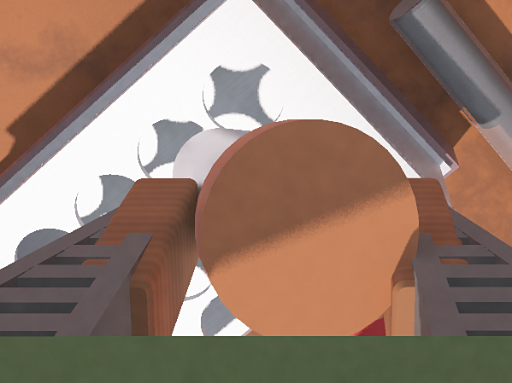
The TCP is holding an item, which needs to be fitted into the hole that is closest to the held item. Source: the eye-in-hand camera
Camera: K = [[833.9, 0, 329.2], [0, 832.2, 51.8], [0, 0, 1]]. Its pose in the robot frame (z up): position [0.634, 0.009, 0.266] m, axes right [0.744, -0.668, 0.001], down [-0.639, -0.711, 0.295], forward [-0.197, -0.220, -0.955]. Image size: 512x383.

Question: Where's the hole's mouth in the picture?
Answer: (243, 97)
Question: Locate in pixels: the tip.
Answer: (218, 173)
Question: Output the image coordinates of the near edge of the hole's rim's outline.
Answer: (254, 60)
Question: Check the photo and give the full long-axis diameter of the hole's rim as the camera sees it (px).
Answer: 82 px
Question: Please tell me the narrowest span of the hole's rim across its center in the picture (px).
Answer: 76 px
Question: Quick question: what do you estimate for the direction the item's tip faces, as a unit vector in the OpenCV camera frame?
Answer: [-0.24, 0.08, 0.97]
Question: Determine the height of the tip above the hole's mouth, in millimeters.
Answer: 58.4 mm
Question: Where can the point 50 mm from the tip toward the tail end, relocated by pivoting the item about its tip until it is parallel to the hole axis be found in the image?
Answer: (174, 326)
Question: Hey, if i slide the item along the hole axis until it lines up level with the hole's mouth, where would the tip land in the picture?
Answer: (246, 78)
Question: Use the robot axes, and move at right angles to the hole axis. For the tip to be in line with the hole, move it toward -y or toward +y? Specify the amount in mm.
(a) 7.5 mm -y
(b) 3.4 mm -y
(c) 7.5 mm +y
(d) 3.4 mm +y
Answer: b
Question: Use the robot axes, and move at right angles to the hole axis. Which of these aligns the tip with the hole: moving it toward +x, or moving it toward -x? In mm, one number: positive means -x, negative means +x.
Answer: 4.4
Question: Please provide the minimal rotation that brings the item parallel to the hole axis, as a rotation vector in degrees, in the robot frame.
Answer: [7, -25, 0]
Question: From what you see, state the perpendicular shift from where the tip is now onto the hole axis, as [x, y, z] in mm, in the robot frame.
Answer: [-4.4, -3.4, 0.0]
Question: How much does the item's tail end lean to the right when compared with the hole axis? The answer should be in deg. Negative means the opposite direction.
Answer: 7
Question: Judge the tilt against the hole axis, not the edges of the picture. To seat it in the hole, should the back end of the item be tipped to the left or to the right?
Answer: left
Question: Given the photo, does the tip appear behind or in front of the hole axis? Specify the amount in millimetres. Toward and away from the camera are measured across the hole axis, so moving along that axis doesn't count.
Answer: In front, 5.5 mm
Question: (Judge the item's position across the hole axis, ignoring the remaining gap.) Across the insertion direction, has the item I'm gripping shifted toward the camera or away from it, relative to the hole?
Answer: It has shifted toward the camera.
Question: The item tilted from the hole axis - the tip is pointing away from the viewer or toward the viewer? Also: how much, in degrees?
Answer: Away, 25 degrees
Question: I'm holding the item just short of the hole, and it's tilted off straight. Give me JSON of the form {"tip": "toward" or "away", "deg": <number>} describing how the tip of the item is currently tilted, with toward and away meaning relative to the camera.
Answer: {"tip": "away", "deg": 25}
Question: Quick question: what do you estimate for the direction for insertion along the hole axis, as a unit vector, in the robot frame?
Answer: [0.00, 0.00, -1.00]
